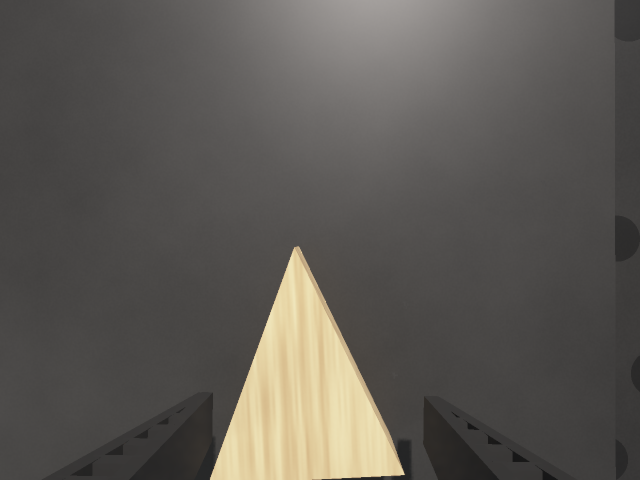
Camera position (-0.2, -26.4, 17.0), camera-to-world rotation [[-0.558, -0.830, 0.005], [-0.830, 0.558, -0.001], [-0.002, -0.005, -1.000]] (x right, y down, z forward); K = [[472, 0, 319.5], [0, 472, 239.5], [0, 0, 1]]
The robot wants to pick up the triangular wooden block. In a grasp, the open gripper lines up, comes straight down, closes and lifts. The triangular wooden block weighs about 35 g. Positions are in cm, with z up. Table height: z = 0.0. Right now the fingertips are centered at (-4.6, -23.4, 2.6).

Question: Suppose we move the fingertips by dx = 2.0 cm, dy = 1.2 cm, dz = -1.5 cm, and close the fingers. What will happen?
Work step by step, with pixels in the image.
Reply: Open fingertips: (159, 371) and (350, 374)
Their height above the table: 1.1 cm
Way in: a finger hits the triangular wooden block at (365, 415).
Answer: A finger hits the triangular wooden block on the way in.

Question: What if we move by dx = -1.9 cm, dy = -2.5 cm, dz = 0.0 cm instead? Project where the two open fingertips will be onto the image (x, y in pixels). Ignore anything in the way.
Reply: (314, 423) and (526, 427)
